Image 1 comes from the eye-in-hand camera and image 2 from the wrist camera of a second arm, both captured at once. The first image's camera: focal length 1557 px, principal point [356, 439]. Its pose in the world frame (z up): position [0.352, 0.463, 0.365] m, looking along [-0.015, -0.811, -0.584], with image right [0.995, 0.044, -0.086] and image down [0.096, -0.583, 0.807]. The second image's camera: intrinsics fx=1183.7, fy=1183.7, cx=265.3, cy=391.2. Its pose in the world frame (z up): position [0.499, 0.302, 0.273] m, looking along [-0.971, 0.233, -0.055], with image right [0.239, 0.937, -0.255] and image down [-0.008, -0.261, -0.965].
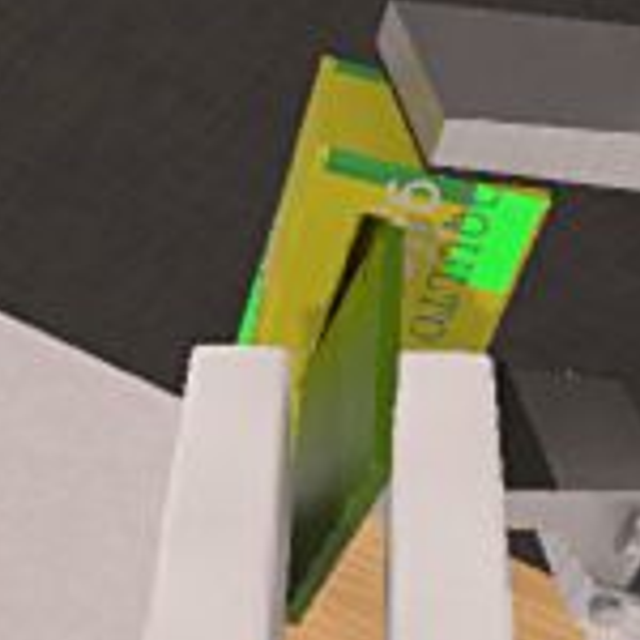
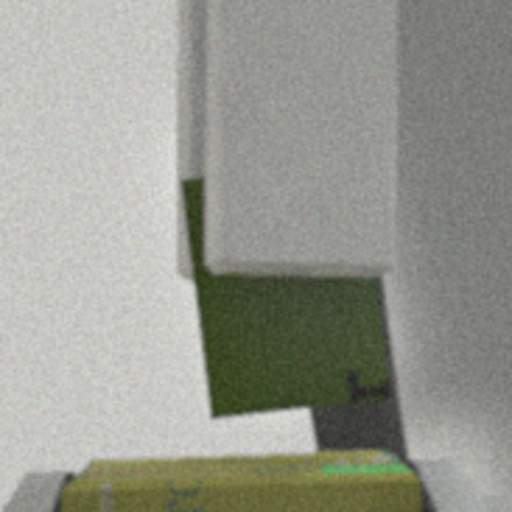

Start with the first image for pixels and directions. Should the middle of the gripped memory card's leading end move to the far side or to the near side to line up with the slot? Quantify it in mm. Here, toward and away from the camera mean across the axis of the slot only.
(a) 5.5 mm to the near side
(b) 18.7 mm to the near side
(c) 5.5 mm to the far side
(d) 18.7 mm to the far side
c
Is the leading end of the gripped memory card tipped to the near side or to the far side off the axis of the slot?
Near side
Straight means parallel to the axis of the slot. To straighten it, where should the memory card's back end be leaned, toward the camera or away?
It should be leaned toward the camera.
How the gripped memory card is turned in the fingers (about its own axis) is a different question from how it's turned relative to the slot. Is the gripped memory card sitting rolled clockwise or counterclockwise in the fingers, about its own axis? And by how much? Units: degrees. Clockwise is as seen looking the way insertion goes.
Clockwise, 20°
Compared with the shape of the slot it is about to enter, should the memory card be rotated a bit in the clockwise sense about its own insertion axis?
No
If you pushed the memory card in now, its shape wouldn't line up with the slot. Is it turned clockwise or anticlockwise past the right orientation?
It's turned clockwise past it.
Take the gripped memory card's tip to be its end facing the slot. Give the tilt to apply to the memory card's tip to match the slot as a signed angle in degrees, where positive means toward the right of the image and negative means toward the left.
-2°
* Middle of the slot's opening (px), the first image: [343, 311]
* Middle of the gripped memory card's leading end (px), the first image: [350, 307]
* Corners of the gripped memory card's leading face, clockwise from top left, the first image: [384, 219], [404, 226], [319, 387], [300, 381]
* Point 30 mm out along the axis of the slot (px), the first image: [336, 506]
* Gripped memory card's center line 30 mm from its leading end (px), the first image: [334, 534]
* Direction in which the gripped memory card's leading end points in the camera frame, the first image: [0.04, -0.73, 0.68]
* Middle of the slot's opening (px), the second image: [260, 460]
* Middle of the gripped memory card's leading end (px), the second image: [300, 408]
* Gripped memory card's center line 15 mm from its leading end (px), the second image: [286, 296]
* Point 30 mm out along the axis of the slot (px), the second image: [253, 232]
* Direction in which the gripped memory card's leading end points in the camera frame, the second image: [0.12, 0.99, 0.06]
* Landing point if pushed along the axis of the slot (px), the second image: [301, 458]
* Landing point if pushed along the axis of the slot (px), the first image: [351, 270]
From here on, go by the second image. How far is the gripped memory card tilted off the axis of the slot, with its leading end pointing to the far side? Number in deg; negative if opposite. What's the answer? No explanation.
0
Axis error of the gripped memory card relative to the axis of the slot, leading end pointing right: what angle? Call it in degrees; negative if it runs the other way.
5
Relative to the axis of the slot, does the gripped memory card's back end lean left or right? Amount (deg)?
Left, 5°
